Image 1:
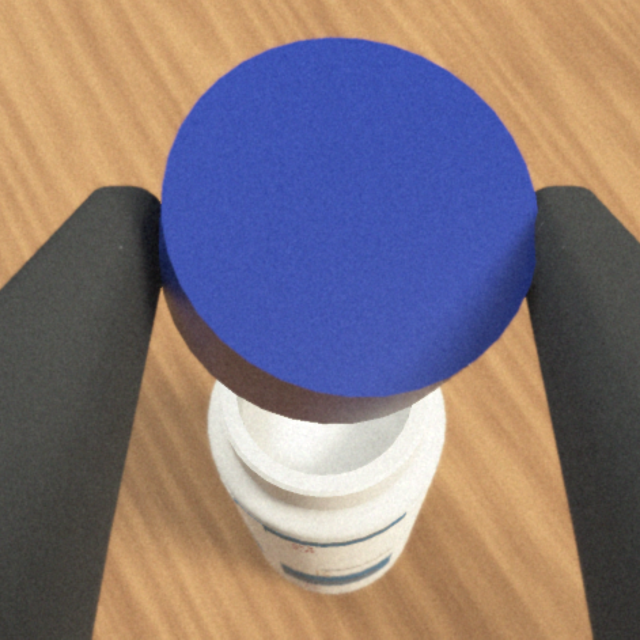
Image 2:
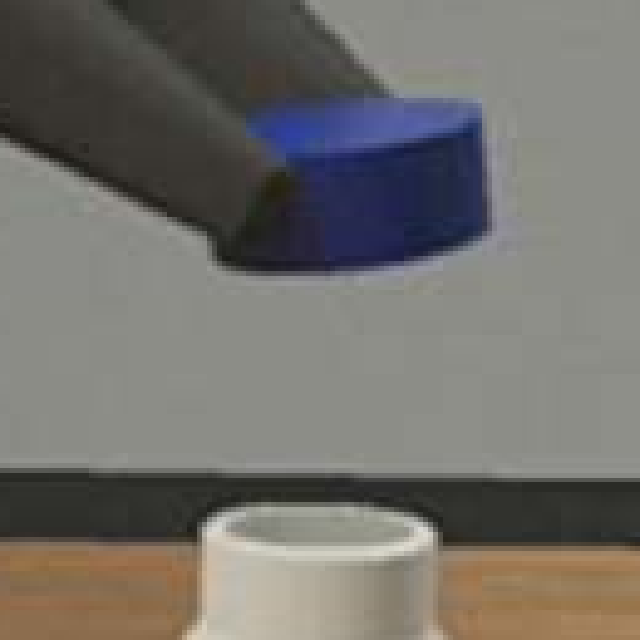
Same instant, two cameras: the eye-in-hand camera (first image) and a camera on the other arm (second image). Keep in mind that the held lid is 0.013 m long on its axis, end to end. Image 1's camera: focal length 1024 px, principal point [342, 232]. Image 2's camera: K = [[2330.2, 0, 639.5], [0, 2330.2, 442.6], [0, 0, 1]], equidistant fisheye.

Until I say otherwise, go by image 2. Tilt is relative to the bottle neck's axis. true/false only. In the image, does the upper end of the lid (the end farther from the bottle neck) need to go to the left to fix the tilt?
false

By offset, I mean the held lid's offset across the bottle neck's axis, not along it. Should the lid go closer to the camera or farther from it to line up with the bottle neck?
Farther

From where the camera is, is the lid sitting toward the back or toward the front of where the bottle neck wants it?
front

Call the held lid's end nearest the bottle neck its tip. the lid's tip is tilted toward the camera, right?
no

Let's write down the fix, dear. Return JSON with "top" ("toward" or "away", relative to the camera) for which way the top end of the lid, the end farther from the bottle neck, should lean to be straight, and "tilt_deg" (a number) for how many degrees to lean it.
{"top": "away", "tilt_deg": 8}

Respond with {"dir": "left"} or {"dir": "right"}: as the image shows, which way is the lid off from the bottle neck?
{"dir": "right"}

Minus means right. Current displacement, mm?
-2.5 mm
